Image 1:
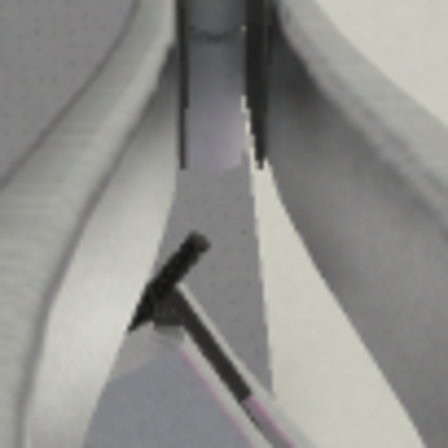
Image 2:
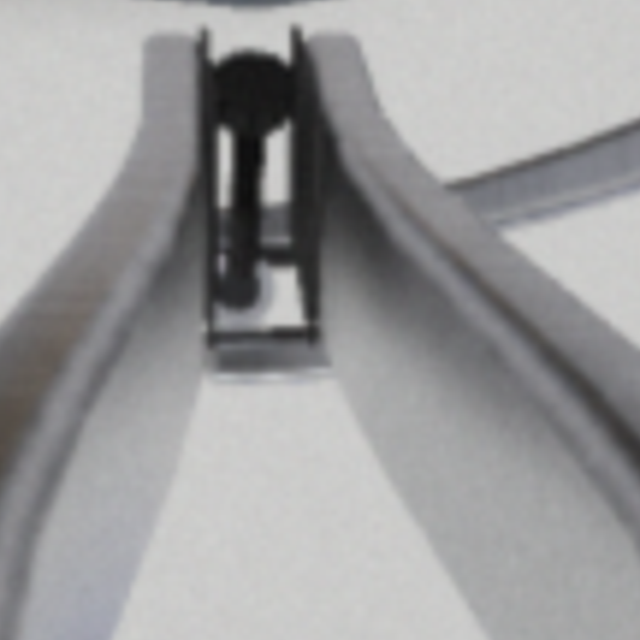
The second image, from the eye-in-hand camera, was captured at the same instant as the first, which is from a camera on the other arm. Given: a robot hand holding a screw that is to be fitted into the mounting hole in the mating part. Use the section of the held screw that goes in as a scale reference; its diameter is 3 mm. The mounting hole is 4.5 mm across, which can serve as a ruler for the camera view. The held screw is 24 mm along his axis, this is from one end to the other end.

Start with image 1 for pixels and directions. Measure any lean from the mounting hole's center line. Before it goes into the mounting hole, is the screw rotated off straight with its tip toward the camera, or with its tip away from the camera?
It's rotated with its tip away from the camera.

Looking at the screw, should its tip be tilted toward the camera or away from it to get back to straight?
toward

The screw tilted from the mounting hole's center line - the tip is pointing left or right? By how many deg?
Right, 35°

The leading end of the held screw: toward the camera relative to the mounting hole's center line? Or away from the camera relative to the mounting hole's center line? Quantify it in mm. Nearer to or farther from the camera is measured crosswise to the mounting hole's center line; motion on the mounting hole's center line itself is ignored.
Toward, 0.4 mm

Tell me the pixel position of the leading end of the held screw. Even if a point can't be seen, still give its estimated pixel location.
[200, 239]

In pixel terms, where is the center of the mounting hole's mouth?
[211, 156]

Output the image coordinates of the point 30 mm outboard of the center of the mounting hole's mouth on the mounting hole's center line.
[204, 362]

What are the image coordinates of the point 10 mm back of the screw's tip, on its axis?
[151, 298]

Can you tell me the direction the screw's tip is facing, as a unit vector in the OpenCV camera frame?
[0.58, -0.78, -0.25]

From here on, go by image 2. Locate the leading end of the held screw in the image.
[242, 269]

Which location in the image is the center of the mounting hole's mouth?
[237, 288]

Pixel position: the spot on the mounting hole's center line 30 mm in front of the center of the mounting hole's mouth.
[241, 265]

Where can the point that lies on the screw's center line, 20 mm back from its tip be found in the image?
[250, 111]

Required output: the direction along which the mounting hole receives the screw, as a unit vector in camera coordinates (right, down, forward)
[0.00, 0.14, 0.99]

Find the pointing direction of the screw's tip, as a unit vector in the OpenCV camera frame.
[-0.02, 0.69, 0.73]

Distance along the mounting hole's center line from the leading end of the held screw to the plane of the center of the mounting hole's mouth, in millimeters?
11.0 mm

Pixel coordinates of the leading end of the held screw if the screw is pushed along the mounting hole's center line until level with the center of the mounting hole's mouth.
[241, 278]

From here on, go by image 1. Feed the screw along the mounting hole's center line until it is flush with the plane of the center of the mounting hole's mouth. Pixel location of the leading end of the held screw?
[202, 158]
